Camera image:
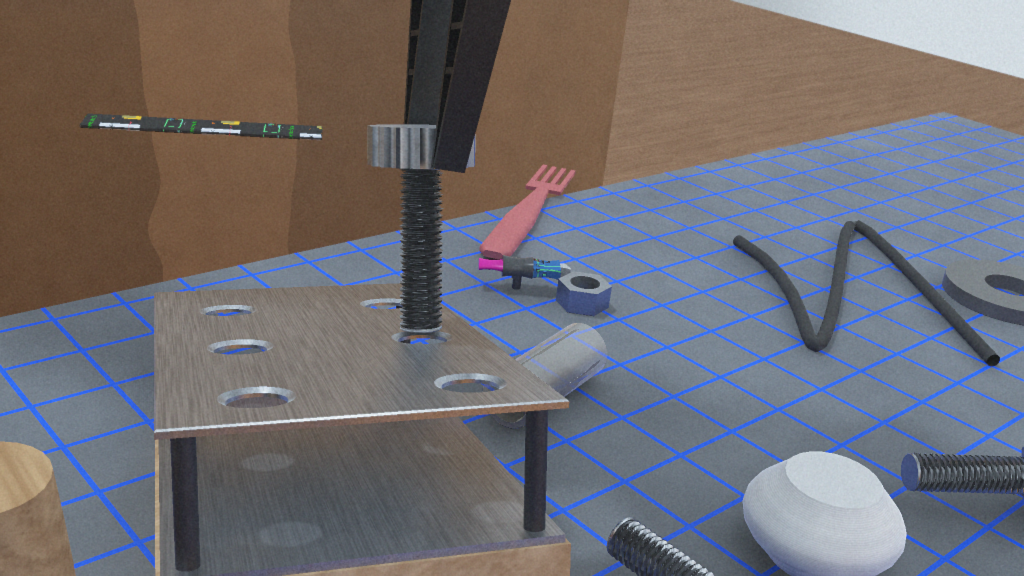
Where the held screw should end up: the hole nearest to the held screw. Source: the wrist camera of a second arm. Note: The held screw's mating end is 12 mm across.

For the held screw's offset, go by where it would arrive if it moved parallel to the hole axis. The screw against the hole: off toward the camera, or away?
away
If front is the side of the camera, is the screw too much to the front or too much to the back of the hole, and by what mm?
Too much to the back, 3.6 mm.
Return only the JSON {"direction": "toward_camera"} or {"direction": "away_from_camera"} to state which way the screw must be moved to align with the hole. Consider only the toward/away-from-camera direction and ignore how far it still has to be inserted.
{"direction": "toward_camera"}
